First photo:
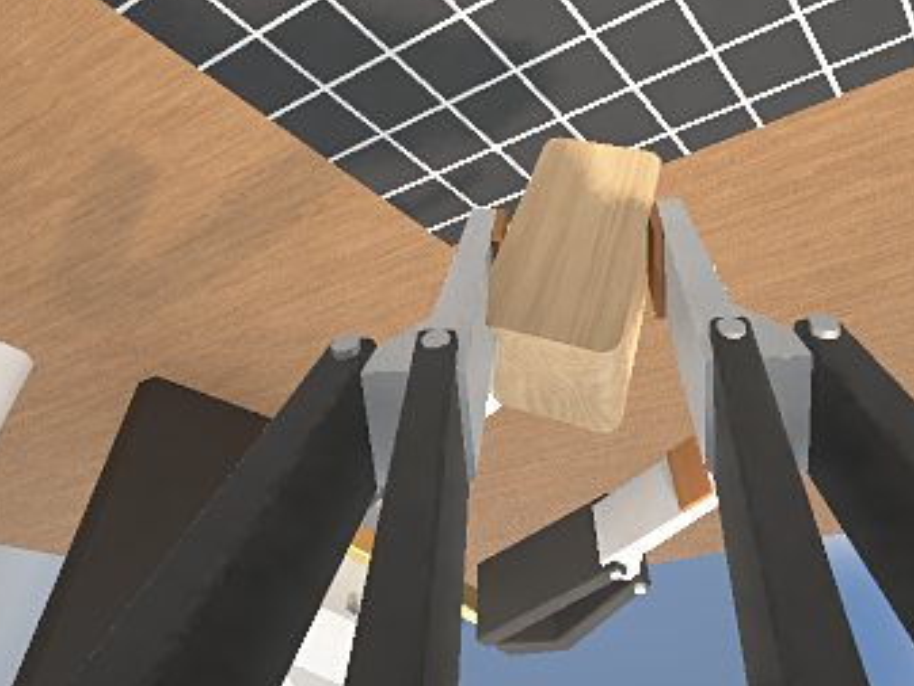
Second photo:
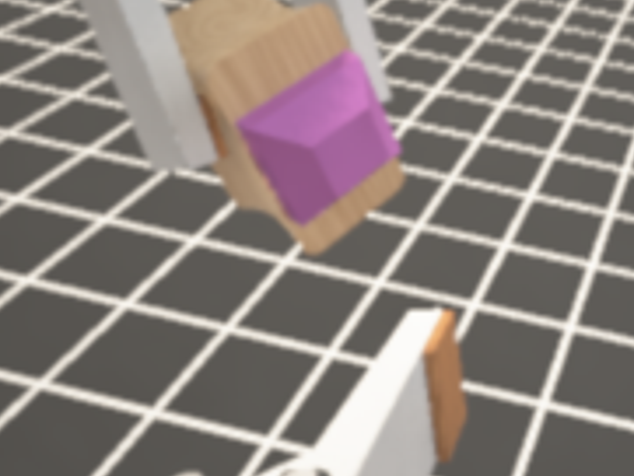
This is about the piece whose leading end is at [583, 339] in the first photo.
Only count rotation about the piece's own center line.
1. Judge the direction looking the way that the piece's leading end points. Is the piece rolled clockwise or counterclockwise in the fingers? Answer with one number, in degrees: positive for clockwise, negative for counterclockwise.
17
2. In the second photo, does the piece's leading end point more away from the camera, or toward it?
toward
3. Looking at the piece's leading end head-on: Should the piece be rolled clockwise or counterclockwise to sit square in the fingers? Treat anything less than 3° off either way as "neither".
clockwise
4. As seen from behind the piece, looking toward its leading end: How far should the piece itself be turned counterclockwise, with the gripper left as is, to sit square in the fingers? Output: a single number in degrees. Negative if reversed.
17
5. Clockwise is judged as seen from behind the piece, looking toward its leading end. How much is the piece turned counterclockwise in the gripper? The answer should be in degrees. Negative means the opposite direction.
-17
